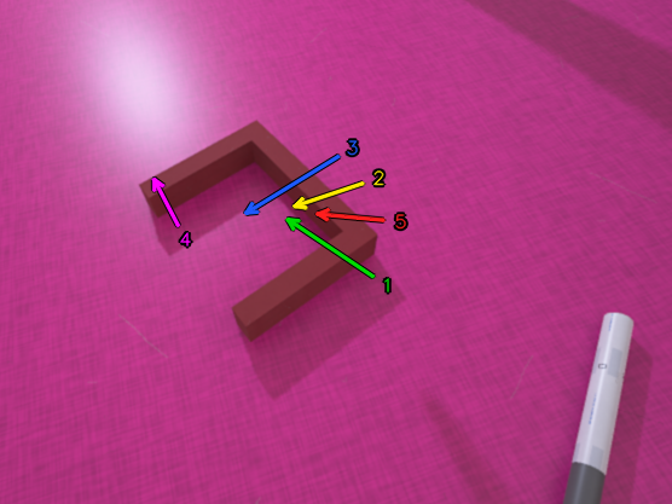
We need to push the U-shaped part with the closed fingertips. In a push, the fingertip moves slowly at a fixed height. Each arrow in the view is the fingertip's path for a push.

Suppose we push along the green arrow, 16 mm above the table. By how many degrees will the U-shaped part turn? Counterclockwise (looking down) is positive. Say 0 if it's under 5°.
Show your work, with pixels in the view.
The push goes from (373, 276) to (288, 219).
In the view, it goes mostly left.
The center of mass is at (271, 207).
The push's line passes through the center of mass.
Pushing left, through the center of mass, slides it with almost no turn.
Answer: 0
